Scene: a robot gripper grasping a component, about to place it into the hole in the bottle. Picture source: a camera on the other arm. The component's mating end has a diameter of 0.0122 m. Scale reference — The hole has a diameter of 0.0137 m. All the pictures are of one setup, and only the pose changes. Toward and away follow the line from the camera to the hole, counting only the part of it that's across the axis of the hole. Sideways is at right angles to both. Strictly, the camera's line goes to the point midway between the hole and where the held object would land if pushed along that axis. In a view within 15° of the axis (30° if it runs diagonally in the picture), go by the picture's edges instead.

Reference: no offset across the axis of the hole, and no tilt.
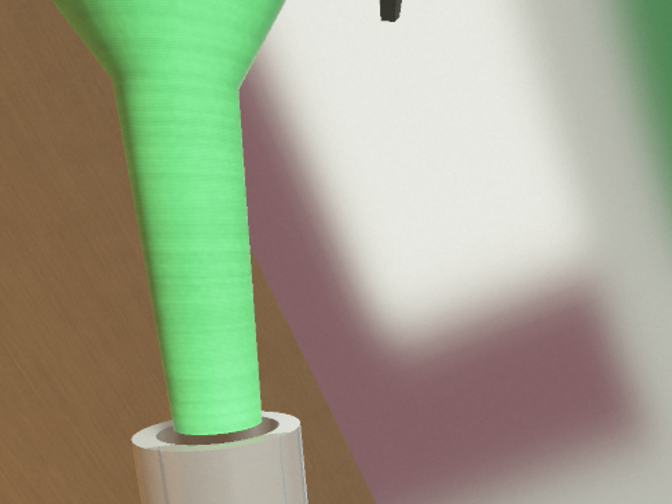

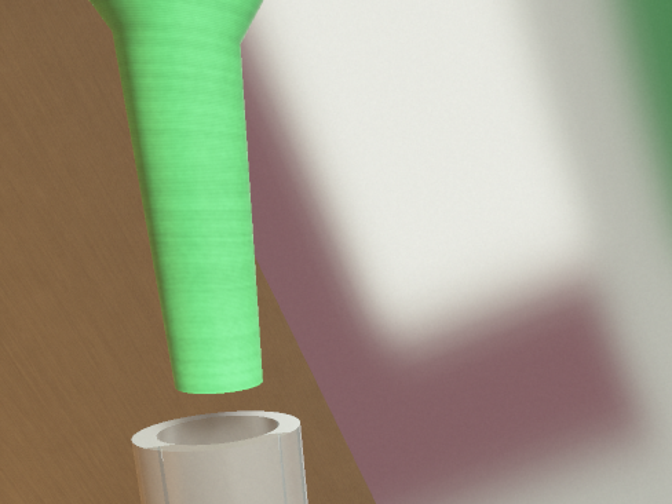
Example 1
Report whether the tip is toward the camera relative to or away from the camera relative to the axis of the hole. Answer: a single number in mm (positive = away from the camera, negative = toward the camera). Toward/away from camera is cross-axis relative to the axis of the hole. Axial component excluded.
1.7
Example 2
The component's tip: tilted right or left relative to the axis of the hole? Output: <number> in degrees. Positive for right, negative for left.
0
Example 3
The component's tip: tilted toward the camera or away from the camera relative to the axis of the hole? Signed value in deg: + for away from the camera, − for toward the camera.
3
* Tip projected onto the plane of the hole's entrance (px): (224,425)

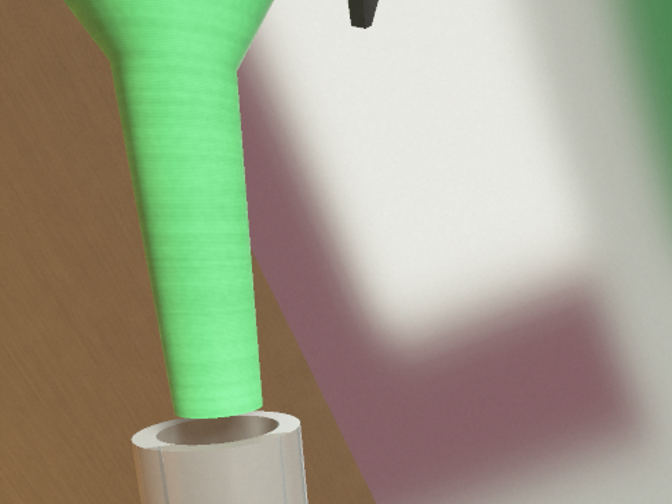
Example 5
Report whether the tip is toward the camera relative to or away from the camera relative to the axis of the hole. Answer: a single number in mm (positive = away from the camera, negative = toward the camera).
0.2
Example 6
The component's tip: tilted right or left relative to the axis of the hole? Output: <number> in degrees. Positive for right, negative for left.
0
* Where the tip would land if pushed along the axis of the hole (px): (221,428)

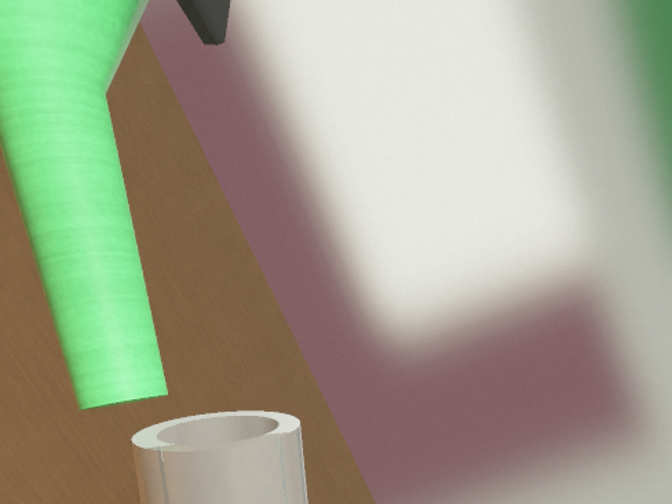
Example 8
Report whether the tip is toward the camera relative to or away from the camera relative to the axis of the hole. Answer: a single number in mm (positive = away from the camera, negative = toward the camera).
9.1
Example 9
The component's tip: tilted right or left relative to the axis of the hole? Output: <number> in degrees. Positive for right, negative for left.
5
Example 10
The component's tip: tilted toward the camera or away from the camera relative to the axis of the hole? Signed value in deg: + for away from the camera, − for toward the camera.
-13
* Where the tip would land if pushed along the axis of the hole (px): (127,422)

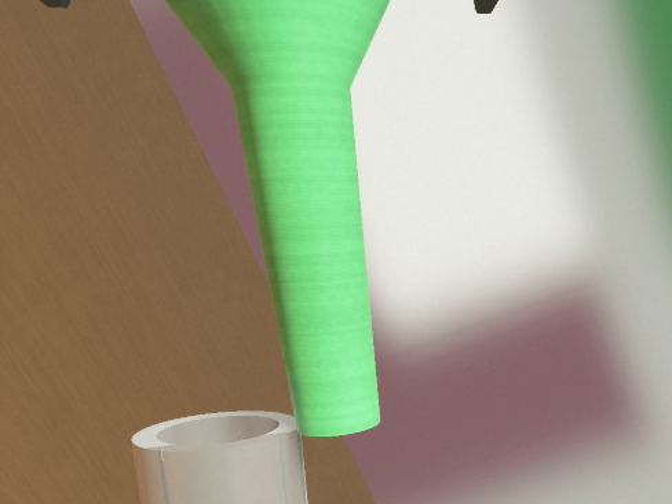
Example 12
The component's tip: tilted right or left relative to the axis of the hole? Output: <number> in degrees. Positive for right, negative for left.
3
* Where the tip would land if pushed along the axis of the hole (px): (339,428)

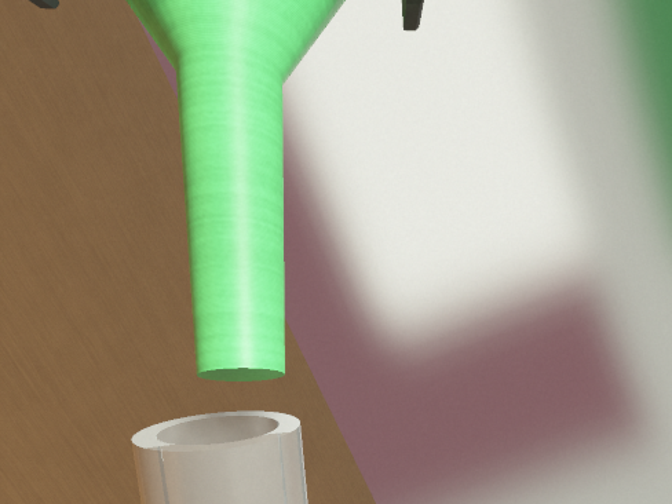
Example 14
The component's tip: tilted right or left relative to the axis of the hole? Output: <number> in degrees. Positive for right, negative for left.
-4
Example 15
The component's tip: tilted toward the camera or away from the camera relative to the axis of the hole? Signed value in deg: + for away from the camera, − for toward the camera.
-20
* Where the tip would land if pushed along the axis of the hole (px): (247,427)

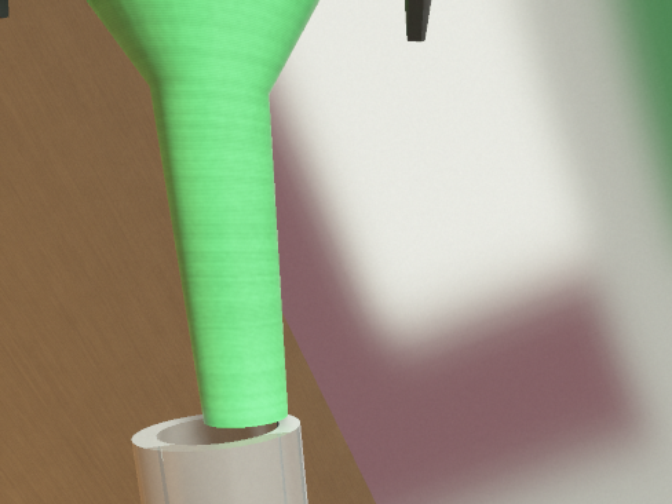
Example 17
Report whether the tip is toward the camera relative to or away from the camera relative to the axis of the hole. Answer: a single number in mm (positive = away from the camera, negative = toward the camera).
2.0
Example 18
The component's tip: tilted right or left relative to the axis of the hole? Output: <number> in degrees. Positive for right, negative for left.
0
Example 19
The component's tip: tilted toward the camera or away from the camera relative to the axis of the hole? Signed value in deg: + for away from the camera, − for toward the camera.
0
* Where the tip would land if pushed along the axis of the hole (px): (247,422)

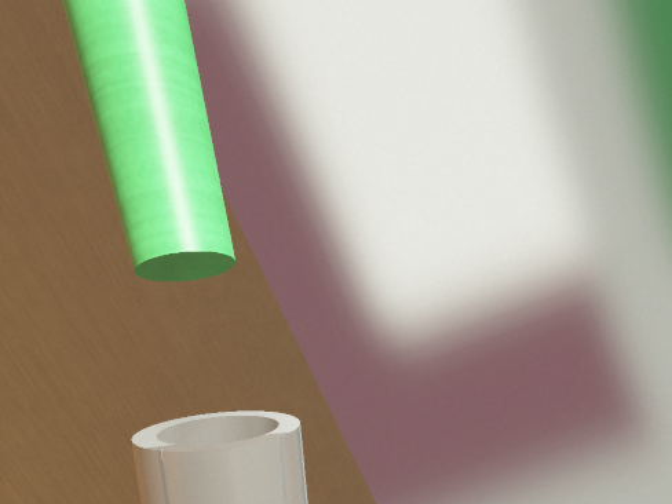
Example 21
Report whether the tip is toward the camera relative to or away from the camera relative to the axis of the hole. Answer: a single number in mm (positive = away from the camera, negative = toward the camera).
-6.5
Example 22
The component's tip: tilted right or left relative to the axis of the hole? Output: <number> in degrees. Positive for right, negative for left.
5
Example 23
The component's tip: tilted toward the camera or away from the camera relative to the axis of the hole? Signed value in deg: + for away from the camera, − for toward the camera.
-21
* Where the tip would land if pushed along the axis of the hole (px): (208,444)
